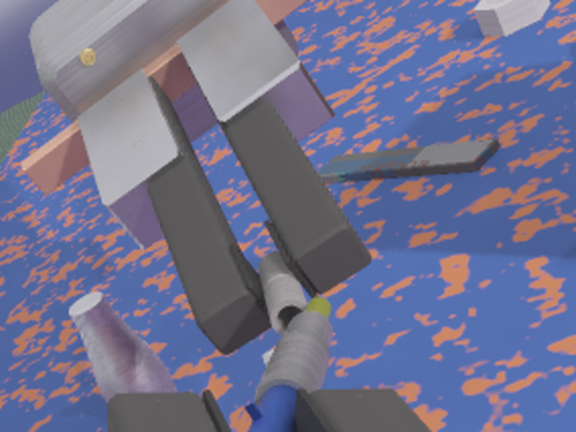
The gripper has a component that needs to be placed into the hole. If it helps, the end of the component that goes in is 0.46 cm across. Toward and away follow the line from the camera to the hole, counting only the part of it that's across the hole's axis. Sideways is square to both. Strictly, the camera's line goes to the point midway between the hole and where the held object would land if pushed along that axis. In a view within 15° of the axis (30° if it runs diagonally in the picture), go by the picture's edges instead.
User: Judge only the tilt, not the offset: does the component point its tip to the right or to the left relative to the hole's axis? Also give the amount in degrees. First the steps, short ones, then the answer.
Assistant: Tip at (318, 308)
50 mm back along its center line: (283, 405)
If it were straight, that would be at (358, 411)
The difference has a component of 69.7 px to the left
At about 6.81 px/mm, that's 69.7 / 6.81 = 10.2 mm
Its rear end leans asin(10.2 / 50) = 12° that way, so its tip points to the right
So: Right, 12°
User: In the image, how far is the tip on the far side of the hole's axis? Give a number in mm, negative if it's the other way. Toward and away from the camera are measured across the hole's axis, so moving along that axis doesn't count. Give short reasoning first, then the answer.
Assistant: Tip at (318, 308), hole at (290, 318)
Gap along the axis ≈ 3.3 mm
Pushed straight in, it lands at (316, 302)
Its miss has a component of 6.2 px nearer to the camera
Scale that way ≈ 4.85 px/mm
Offset = 6.2 / 4.85 = 1.3 mm
So: -1.3
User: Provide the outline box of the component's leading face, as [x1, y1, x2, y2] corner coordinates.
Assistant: [306, 296, 331, 319]
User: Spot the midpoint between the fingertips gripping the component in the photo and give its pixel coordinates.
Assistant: (250, 428)
